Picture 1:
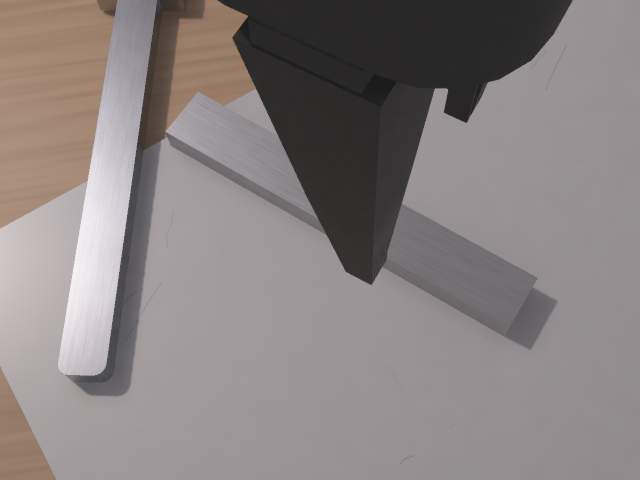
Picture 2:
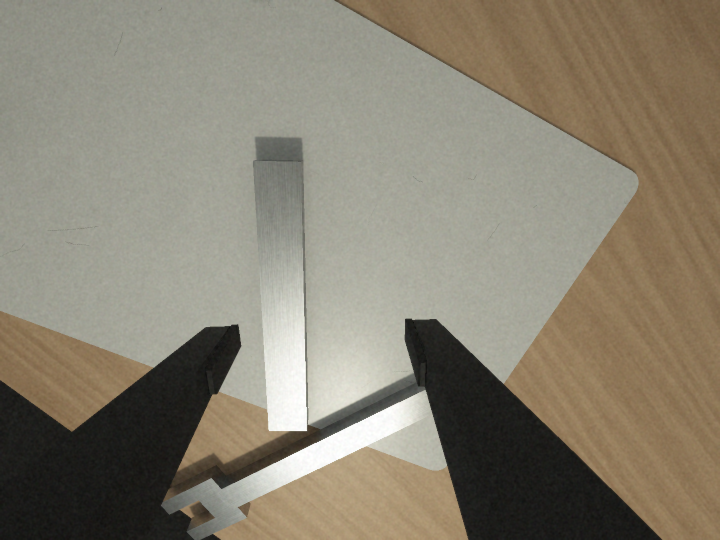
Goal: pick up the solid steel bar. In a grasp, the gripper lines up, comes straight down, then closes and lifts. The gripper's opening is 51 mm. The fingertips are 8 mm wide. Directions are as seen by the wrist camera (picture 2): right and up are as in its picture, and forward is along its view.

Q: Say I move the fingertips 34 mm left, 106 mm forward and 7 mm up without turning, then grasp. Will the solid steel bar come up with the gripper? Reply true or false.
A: false
